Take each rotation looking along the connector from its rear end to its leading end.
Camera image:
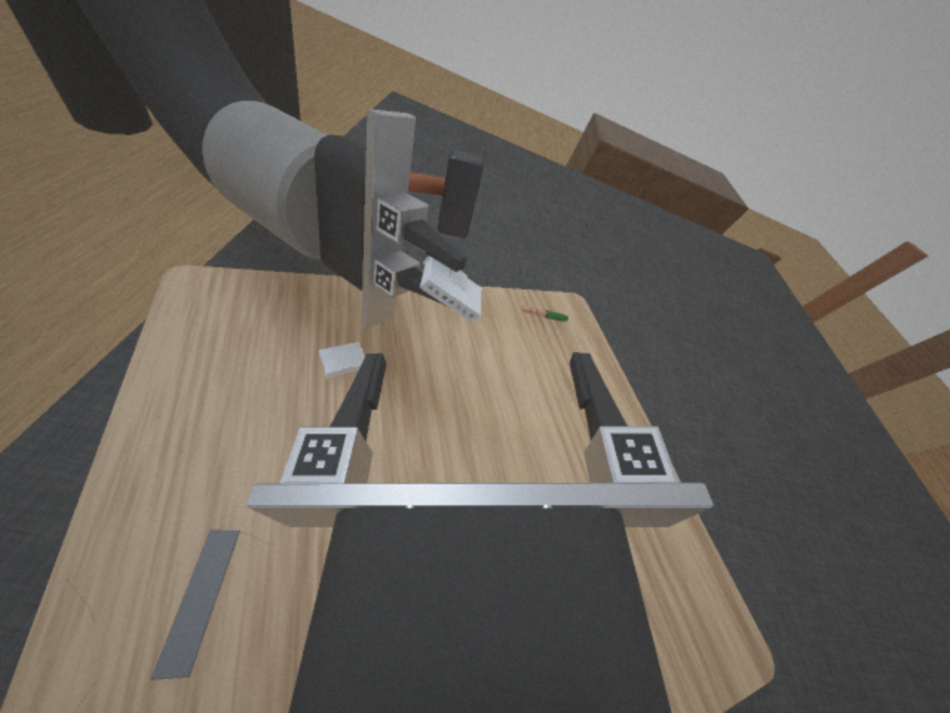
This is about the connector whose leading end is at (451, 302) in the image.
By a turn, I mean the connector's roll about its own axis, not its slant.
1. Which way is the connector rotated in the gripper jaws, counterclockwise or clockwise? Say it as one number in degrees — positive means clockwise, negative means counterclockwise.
-26.4
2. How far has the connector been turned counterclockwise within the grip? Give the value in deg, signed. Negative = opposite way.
+26.4
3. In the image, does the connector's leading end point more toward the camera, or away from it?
toward
